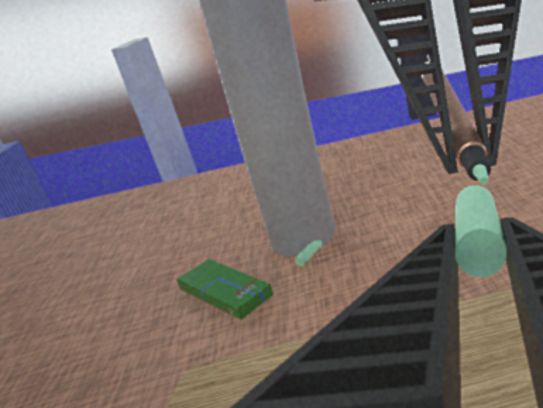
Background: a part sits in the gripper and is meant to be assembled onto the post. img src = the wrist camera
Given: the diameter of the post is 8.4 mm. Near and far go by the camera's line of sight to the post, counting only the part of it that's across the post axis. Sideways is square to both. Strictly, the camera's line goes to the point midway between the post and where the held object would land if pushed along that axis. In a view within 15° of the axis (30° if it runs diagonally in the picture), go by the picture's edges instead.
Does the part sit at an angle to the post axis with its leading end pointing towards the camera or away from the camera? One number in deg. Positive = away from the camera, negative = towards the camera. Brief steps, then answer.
Leading end at [475, 203]
30 mm back along its center line: [479, 244]
If it were straight, that would be at [505, 277]
The difference has a component of 33.6 px towards the camera
At about 3.18 px/mm, that's 33.6 / 3.18 = 10.6 mm
Its tail end leans asin(10.6 / 30) = 21° that way, so its leading end points away from the camera
So: 21
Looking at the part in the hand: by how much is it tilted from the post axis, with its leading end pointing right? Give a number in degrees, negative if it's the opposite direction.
4
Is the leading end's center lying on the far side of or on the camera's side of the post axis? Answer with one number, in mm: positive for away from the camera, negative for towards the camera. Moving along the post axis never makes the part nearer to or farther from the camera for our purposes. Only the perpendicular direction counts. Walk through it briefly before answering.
Leading end at [475, 203], post at [484, 180]
Gap along the axis ≈ 5.1 mm
Pushed straight on, it lands at [470, 193]
Its miss has a component of 6.5 px away from the camera
Scale that way ≈ 2.7 px/mm
Offset = 6.5 / 2.7 = 2.4 mm
So: 2.4
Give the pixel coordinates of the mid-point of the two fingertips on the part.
[478, 235]
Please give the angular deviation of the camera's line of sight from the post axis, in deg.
36 degrees
